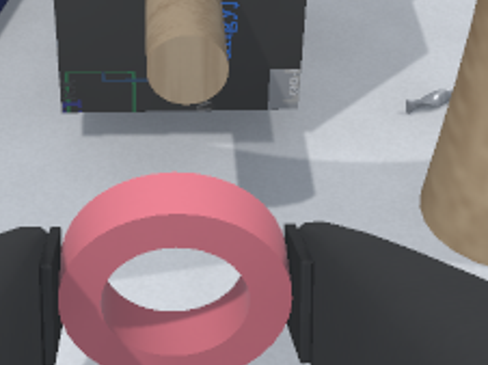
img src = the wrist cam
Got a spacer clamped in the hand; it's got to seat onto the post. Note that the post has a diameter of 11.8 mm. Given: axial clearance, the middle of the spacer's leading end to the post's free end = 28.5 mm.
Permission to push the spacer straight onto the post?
No. Move the spacer 3.3 mm right and 10.7 mm closer to the camera. Then slide it straight on.
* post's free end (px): [187, 70]
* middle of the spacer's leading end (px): [173, 259]
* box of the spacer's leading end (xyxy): [61, 171, 285, 338]
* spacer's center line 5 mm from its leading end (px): [174, 285]
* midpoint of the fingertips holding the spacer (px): [173, 271]
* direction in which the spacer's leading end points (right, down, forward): [-0.01, -0.66, 0.75]
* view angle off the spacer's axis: 42 degrees
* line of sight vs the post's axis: 33 degrees
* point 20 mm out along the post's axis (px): [192, 154]
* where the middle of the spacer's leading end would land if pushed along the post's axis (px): [168, 132]
